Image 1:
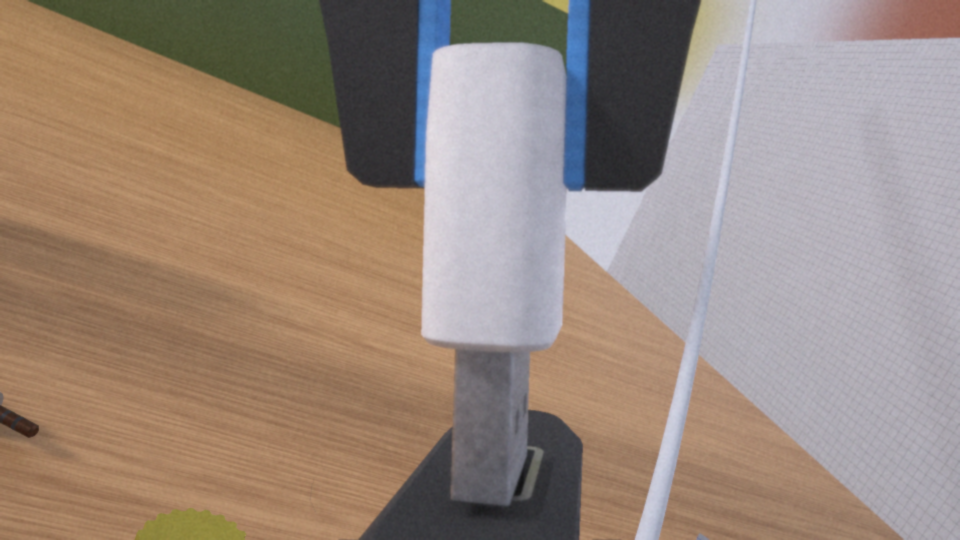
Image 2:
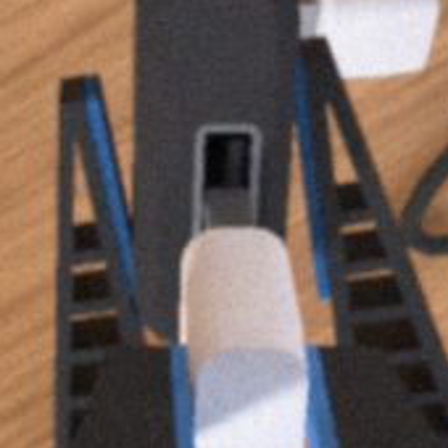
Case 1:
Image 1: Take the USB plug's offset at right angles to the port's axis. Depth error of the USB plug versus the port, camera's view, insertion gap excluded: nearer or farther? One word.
nearer
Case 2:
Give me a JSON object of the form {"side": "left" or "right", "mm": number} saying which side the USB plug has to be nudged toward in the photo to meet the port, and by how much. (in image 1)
{"side": "right", "mm": 0.8}
